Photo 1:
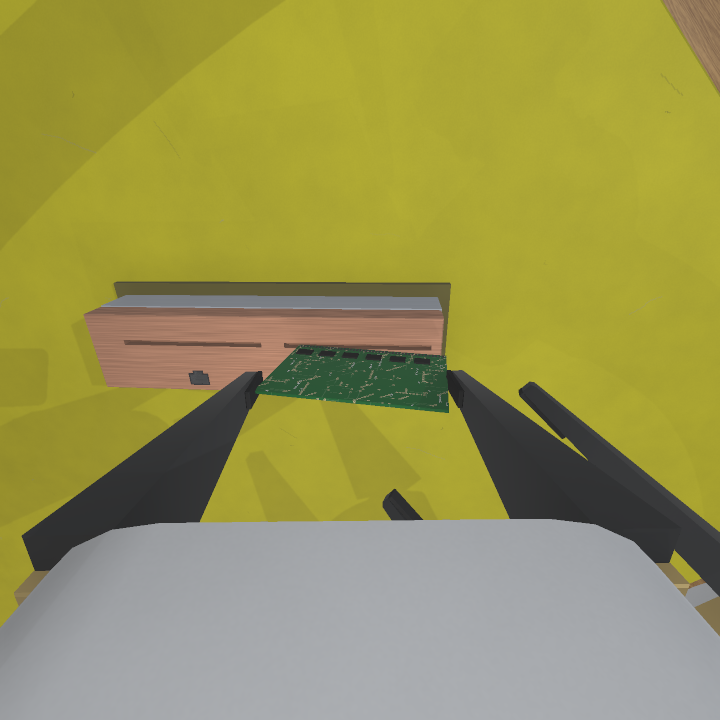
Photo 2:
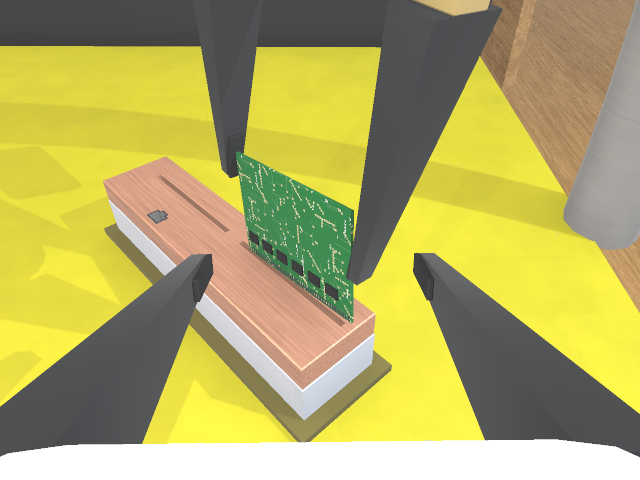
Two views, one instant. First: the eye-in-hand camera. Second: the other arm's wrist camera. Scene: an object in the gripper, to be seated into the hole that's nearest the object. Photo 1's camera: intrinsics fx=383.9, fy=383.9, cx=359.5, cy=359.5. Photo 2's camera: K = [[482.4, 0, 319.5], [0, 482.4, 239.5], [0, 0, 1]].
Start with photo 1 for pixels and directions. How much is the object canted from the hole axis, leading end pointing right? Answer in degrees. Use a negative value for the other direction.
6

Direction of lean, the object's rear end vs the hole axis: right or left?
Left

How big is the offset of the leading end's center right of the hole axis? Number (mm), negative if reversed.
9.1

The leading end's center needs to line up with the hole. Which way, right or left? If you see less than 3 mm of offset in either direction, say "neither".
Left

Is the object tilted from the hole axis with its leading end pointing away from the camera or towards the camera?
Away

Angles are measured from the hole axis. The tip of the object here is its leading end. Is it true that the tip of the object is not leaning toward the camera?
Yes

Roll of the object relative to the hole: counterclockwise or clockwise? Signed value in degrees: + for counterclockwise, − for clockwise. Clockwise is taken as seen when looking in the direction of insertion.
-1
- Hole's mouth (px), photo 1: [356, 346]
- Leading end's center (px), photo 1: [370, 351]
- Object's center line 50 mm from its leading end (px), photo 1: [354, 385]
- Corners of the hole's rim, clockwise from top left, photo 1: [284, 342], [430, 345], [430, 350], [285, 347]
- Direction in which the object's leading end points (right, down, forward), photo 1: [0.19, -0.37, 0.91]
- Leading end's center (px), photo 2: [296, 282]
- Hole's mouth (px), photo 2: [287, 279]
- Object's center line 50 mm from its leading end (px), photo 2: [289, 207]
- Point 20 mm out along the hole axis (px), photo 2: [285, 254]
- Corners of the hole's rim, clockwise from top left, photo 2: [239, 243], [243, 241], [344, 322], [340, 326]
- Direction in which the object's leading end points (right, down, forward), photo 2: [0.04, 0.83, 0.56]
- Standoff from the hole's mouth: 4.9 mm
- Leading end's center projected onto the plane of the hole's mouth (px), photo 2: [296, 288]
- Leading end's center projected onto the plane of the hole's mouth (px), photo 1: [371, 347]
